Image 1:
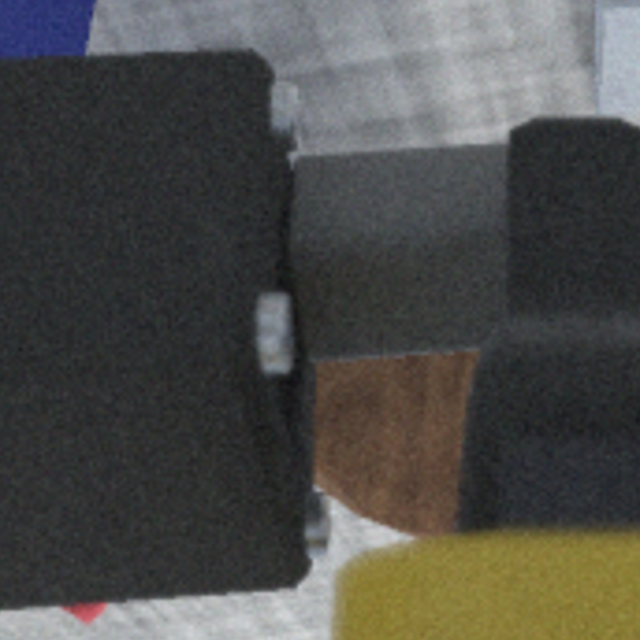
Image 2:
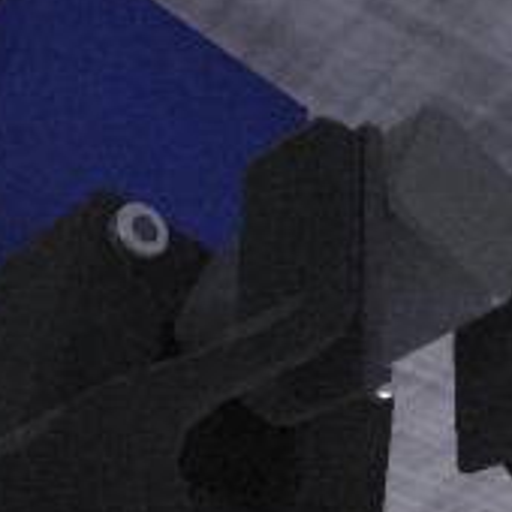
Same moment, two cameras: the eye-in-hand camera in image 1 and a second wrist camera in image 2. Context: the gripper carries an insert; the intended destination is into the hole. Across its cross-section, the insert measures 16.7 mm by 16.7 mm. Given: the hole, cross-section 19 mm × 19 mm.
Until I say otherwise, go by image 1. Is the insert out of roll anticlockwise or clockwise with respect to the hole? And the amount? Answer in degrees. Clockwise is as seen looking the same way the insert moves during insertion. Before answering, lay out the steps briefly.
Across its tip, its midline runs from (288, 195) to (308, 317)
Matched to the hole, that would run from (287, 210) to (309, 303)
So it's rolled about 16° clockwise
Final answer: clockwise, 16°
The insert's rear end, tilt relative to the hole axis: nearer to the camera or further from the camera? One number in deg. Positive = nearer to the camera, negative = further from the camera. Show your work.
If it were straight, the insert would be seen about 84° from end-on
It's seen about 83° from end-on
Its rear end leans 84 - 83 = 1° nearer to the camera, so its tip points further from the camera
Final answer: 1
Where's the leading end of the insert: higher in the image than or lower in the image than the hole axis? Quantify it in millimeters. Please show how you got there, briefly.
Tip at (298, 258), hole at (290, 335)
Gap along the axis ≈ 0.5 mm
Pushed straight in, it lands at (293, 258)
Its miss has a component of 76.0 px toward the top of the picture
Scale that way ≈ 10.21 px/mm
Offset = 76.0 / 10.21 = 7.4 mm
Final answer: higher, 7.4 mm
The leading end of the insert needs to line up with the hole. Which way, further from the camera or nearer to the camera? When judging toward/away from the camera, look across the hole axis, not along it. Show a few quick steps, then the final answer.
Image 1: tip at (298, 258), hole at (290, 335)
Image 2: tip at (248, 334), hole at (230, 408)
Let g be the gap along the axis, d the offset away from image 1's camera, and s the offset downward in image 1
s ≈ -7.4 mm
In image 1 it looks 1.1 mm out along the axis: 0.99 g + 0.11 d = 1.1
In image 2 it looks 5.4 mm out along the axis: 0.69 g + 0.71 d - 0.13 s = 5.4
Solving: g = 0.5 mm, d = 5.8 mm
Final answer: nearer
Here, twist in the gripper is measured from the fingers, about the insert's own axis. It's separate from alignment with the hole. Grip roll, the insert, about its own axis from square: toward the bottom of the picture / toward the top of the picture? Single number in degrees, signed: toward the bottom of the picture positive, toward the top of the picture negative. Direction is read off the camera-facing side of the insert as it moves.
-27
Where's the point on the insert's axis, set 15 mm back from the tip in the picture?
(448, 248)
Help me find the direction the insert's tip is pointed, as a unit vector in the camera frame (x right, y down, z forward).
[-1.00, 0.07, -0.06]
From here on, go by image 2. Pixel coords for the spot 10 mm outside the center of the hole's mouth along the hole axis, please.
(292, 376)
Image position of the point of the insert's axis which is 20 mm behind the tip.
(368, 260)
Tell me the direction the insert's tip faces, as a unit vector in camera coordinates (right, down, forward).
[-0.67, 0.43, 0.61]
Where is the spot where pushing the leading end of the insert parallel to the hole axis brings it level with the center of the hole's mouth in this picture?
(246, 335)
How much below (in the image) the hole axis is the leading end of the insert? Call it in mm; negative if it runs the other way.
-6.1
